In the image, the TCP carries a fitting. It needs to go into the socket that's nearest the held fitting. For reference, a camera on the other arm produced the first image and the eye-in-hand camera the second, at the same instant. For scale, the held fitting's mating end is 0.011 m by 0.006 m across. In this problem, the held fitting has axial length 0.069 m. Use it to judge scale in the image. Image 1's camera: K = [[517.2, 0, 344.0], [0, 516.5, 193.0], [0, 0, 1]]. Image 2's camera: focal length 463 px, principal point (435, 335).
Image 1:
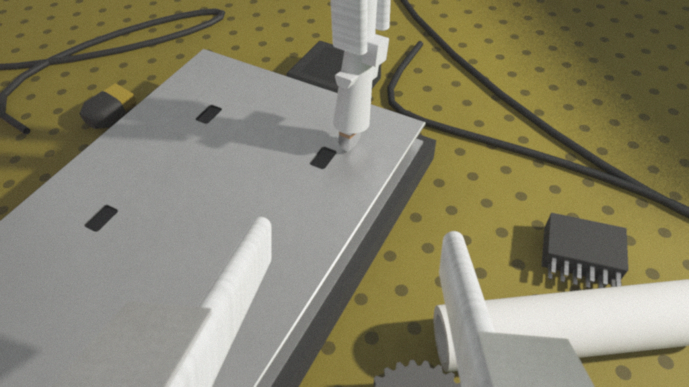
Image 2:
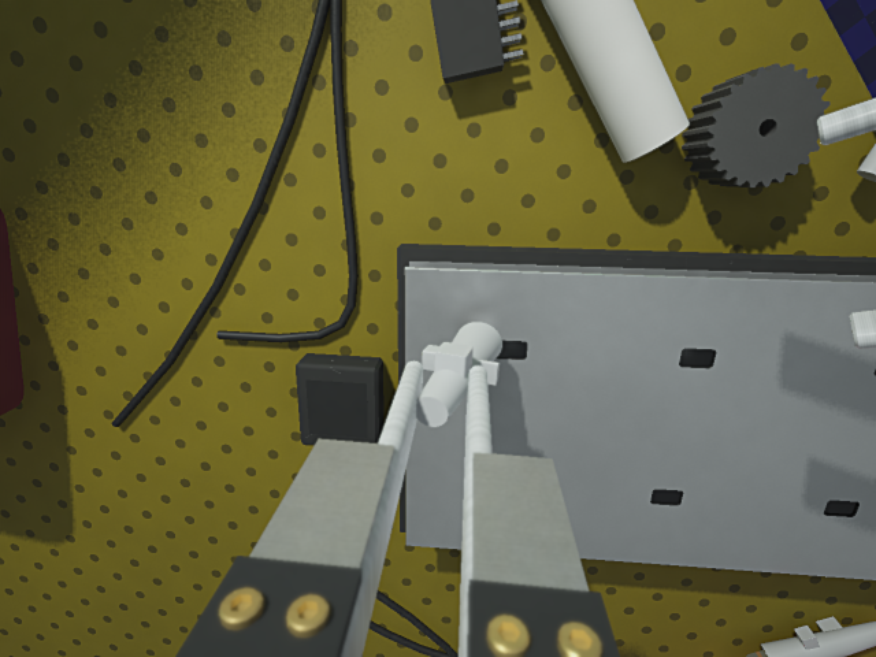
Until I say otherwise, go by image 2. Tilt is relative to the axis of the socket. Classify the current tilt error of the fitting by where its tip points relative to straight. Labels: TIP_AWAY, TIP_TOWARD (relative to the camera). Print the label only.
TIP_AWAY

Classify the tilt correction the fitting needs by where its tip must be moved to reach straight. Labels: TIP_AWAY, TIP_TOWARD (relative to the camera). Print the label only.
TIP_TOWARD

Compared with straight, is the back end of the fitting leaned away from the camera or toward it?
Toward the camera

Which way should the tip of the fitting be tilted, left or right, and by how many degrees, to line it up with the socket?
Left, 13 degrees

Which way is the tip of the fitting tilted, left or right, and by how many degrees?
Right, 13 degrees

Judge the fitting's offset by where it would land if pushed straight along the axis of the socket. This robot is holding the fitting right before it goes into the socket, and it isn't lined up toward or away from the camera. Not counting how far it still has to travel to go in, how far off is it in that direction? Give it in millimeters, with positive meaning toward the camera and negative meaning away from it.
+9.3 mm

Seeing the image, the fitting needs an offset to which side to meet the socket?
The right

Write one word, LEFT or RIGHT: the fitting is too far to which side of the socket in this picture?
LEFT

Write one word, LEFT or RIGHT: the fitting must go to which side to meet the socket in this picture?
RIGHT
